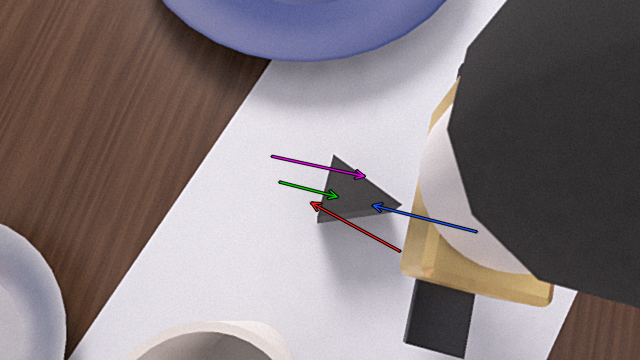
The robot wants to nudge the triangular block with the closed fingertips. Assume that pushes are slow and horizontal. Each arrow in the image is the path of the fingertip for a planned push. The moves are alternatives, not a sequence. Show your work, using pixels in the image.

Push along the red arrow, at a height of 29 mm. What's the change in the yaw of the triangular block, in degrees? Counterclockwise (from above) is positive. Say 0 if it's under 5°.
Center of mass: [348, 196]
Path: [399, 251] to [311, 203]
Looking along the push, its line passes 15 mm left of the center of mass.
Pushing on the left turns it clockwise.
Answer: -30

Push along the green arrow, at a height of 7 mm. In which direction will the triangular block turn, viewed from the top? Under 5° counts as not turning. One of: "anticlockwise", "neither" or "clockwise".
Center of mass: [348, 196]
Path: [279, 182] to [336, 196]
The line of the push goes through the center of mass.
That leaves almost no lever to turn it.
Answer: neither
